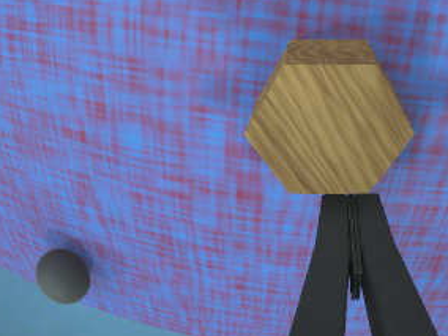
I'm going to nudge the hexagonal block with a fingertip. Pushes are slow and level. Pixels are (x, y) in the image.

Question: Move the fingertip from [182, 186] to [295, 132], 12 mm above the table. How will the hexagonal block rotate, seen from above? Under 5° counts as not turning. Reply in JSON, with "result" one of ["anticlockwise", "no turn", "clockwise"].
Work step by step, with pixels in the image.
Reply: In the image, it goes mostly right.
The center of mass is at [329, 116].
The push's line passes through the center of mass.
Pushing right, through the center of mass, slides it with almost no turn.
Answer: {"result": "no turn"}
